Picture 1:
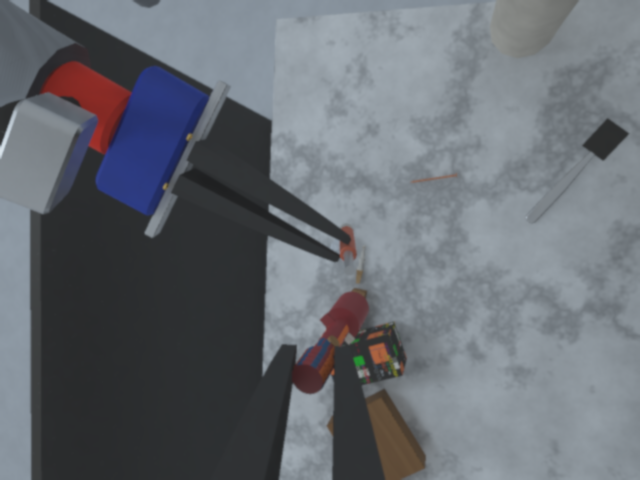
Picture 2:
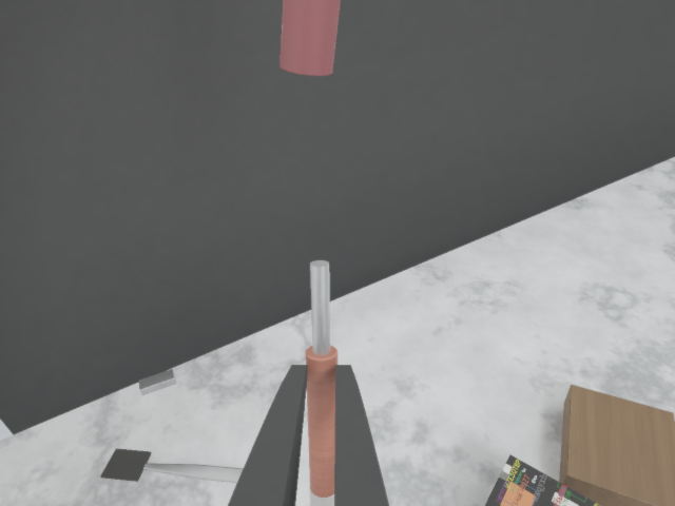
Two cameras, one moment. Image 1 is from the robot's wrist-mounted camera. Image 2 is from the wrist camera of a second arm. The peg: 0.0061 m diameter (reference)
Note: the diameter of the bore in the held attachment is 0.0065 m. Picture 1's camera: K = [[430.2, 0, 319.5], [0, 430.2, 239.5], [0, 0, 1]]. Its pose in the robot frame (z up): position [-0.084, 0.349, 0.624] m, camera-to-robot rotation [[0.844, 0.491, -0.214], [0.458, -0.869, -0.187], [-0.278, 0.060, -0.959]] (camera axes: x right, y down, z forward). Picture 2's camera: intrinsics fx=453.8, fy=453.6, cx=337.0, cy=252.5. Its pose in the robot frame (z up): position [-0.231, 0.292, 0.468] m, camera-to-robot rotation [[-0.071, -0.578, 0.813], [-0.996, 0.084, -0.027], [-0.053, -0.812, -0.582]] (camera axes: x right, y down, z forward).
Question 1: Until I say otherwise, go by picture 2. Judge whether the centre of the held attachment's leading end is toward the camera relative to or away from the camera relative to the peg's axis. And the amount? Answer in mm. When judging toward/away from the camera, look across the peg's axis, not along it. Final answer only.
toward, 1.3 mm
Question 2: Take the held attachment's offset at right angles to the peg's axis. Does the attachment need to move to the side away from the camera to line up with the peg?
Yes
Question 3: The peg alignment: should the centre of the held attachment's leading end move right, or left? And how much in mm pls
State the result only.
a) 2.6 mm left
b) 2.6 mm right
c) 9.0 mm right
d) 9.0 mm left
b
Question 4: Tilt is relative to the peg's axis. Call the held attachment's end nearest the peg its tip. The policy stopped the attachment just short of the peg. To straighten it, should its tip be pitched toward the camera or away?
Its tip should be pitched toward the camera.
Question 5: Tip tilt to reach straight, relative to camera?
14.5° toward the camera.
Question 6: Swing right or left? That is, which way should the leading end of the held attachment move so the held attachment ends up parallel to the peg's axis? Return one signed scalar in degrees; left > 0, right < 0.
-6.7
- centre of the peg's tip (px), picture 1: (349, 270)
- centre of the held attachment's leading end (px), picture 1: (353, 306)
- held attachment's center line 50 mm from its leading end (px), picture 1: (318, 361)
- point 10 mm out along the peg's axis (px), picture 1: (350, 276)
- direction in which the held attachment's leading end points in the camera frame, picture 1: [0.31, -0.24, 0.92]
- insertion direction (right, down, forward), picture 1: [0.04, -0.26, 0.96]
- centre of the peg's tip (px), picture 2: (319, 263)
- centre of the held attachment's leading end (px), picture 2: (306, 70)
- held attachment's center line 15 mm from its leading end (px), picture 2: (311, 9)
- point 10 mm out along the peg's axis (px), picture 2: (319, 233)
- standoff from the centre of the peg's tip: 57.6 mm
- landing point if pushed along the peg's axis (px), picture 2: (311, 265)
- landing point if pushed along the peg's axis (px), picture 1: (349, 265)
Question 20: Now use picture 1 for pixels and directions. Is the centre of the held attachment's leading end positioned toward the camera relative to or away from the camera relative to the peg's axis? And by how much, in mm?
toward, 2.9 mm
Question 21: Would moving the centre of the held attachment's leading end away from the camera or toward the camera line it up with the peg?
away
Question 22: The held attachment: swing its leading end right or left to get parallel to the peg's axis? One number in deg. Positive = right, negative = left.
-15.8
